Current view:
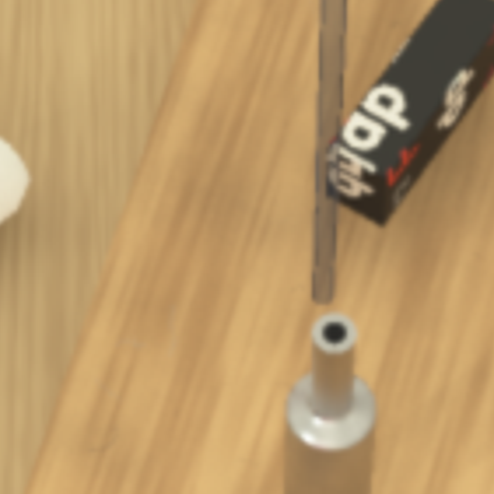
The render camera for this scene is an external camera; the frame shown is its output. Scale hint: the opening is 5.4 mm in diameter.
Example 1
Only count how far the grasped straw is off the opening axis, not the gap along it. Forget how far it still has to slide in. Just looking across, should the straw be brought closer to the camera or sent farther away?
farther away

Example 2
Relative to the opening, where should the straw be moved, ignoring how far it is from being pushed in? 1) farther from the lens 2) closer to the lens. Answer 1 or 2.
1

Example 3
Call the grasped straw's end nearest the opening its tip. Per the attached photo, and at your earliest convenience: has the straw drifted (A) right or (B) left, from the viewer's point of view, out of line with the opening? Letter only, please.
B

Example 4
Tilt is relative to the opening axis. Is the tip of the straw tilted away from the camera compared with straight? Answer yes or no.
yes
